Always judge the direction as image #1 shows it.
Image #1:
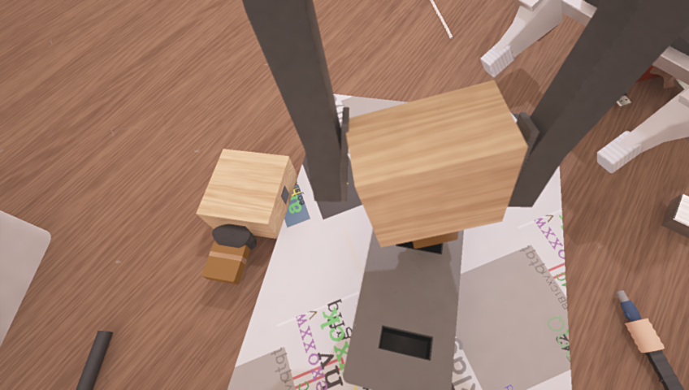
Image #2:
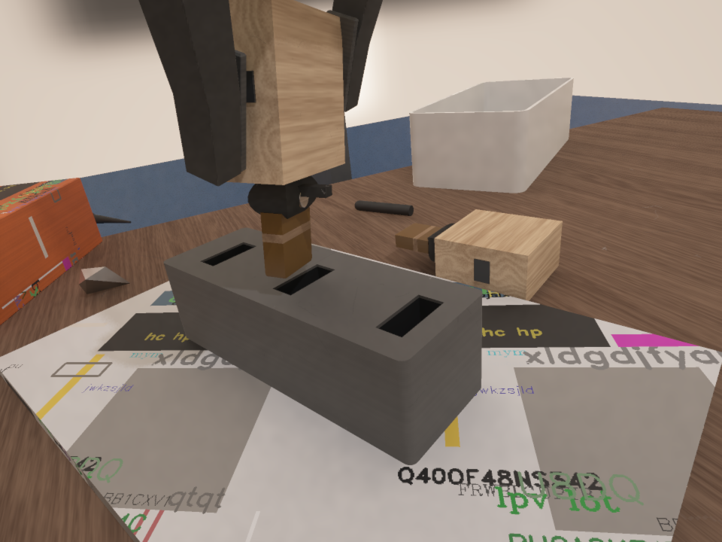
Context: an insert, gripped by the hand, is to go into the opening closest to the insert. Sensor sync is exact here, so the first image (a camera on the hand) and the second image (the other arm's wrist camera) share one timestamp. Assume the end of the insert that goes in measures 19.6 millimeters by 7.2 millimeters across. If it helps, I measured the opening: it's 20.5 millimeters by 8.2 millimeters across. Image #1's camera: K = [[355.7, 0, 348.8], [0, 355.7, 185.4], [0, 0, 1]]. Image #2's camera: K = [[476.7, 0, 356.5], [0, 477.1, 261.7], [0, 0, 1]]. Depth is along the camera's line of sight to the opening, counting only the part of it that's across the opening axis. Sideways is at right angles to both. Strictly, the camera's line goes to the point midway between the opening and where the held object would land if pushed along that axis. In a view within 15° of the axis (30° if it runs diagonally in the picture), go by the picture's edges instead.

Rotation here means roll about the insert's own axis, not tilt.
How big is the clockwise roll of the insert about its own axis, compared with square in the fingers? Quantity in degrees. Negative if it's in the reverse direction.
-9
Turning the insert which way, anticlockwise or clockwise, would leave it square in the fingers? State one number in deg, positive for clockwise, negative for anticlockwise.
9
